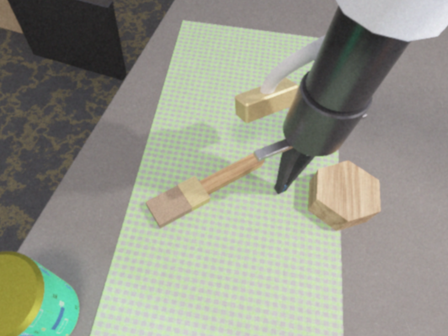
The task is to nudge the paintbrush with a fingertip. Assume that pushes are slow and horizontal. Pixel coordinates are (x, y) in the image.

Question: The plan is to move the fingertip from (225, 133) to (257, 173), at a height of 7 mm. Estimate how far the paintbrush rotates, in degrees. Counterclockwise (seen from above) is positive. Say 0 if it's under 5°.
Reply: -17
